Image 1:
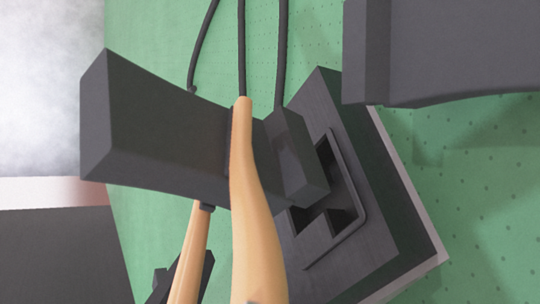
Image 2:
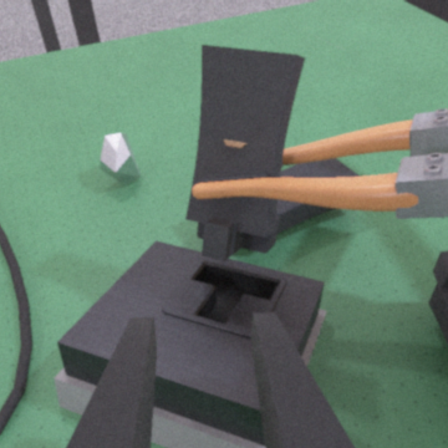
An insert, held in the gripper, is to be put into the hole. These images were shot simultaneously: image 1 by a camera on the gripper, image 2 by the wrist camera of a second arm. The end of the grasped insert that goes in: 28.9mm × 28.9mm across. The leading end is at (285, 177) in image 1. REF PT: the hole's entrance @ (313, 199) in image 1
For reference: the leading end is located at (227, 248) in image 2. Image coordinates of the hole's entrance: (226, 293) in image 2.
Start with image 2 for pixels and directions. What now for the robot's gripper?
Tilt the insert's back end 5 deg left and 15 deg towards the camera, pivoting on its leading end. Move the insert 7.5 mm towards the camera. Then push it straight in.
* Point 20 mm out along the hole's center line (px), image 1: (264, 195)
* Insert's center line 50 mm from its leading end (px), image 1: (152, 130)
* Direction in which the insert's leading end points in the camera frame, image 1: [0.68, 0.27, 0.68]
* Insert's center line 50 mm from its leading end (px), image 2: (246, 103)
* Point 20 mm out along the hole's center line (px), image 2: (228, 248)
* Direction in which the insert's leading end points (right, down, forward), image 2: [-0.12, 0.91, 0.41]
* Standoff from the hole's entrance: 15.0 mm
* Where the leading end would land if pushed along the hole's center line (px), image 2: (226, 281)
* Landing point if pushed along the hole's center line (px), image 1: (322, 180)
